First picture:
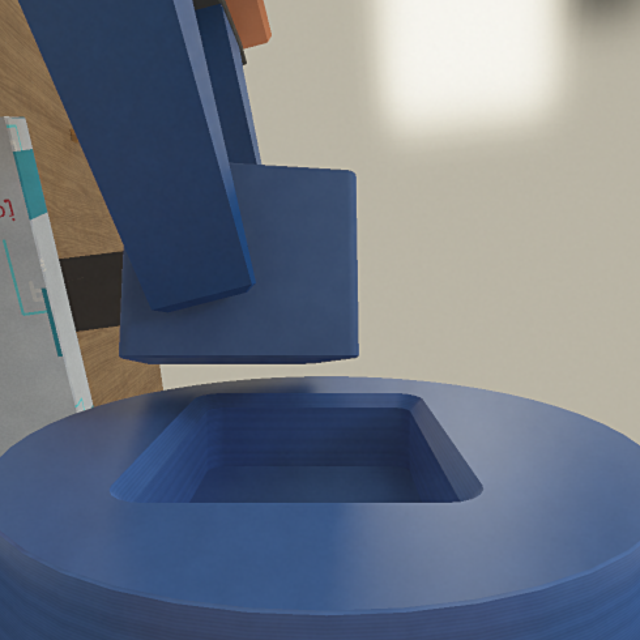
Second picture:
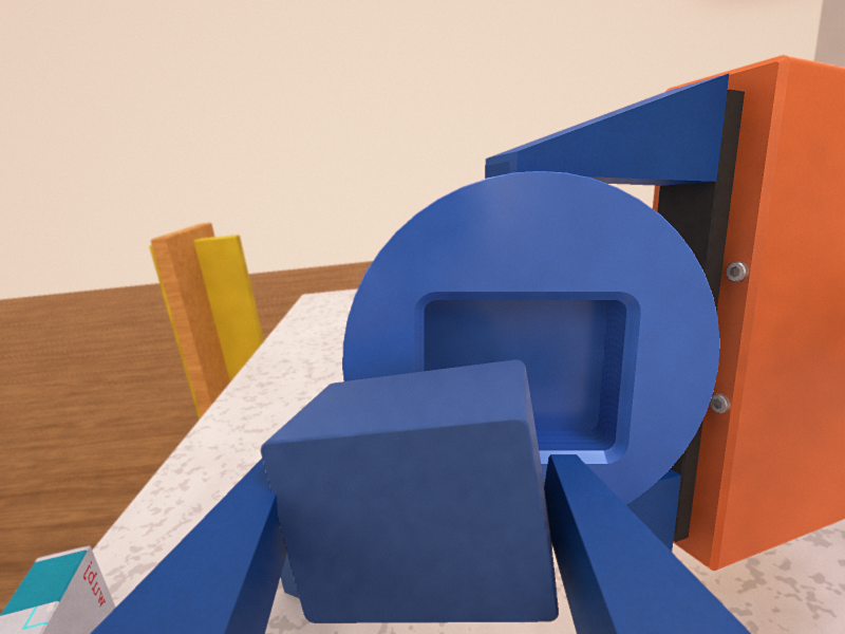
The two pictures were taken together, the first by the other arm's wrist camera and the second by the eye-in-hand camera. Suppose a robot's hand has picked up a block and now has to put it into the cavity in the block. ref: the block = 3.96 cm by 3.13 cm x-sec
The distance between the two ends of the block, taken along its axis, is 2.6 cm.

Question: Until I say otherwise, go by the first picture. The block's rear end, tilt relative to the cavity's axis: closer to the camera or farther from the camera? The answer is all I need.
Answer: Farther

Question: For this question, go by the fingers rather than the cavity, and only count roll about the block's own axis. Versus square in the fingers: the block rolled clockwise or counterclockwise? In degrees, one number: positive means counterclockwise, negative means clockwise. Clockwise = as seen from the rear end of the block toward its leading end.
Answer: 11

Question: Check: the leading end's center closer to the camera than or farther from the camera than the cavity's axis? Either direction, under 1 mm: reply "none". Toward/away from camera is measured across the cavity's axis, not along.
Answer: Farther

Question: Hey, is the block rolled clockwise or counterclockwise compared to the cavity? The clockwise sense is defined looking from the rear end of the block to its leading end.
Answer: Counterclockwise

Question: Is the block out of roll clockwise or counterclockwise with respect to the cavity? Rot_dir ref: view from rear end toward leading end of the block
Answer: Counterclockwise
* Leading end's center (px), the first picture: x=237, y=361
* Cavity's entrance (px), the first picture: x=304, y=431
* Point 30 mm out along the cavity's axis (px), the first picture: x=303, y=200
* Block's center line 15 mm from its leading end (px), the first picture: x=238, y=270
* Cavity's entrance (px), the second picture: x=524, y=381
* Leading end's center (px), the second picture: x=434, y=446
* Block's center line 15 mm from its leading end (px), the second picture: x=420, y=488
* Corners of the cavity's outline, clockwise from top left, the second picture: x=423, y=301, x=631, y=301, x=618, y=455, x=423, y=455
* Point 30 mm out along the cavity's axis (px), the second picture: x=569, y=450
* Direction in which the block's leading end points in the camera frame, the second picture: [0.19, -0.20, 0.96]
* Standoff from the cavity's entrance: 6.0 mm
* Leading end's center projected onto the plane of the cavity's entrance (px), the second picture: x=434, y=433
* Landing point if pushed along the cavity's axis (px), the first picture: x=237, y=398
